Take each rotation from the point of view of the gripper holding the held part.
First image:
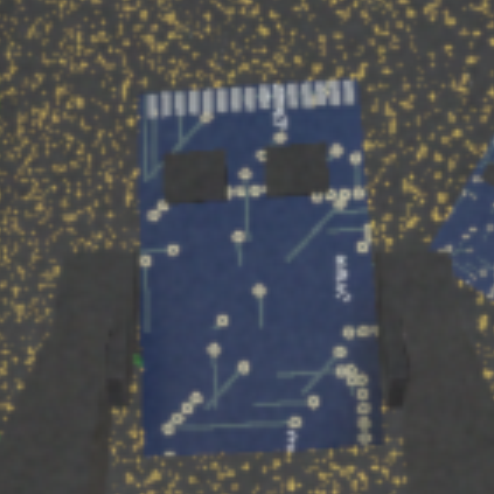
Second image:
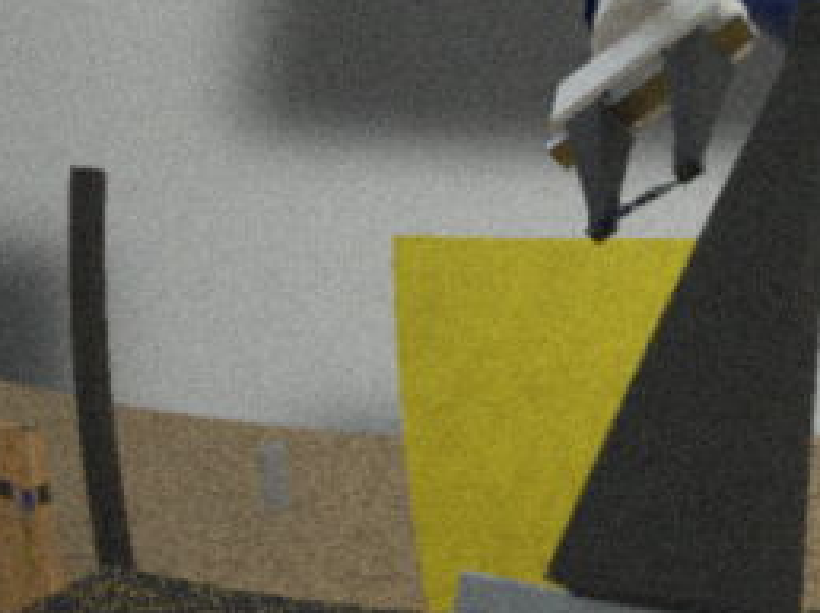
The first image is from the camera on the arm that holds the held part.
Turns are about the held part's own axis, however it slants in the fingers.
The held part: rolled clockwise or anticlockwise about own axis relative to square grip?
Anticlockwise
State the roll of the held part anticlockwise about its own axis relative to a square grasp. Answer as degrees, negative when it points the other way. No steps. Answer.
4
